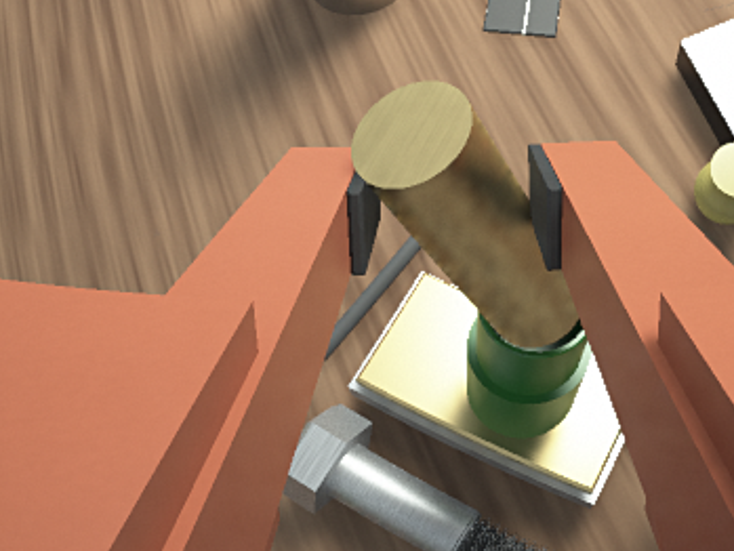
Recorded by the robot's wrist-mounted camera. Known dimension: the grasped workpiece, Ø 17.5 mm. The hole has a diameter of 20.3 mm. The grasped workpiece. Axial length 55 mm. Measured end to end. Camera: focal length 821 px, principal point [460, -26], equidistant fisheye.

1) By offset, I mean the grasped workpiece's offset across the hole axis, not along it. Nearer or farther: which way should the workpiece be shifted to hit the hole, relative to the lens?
Farther

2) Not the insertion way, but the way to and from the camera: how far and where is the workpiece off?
3.0 mm too close to the camera

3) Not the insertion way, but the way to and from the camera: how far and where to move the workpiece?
3.0 mm farther from the camera

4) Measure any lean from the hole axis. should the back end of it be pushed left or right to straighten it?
right

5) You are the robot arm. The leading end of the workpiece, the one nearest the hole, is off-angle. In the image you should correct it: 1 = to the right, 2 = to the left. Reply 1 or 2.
2
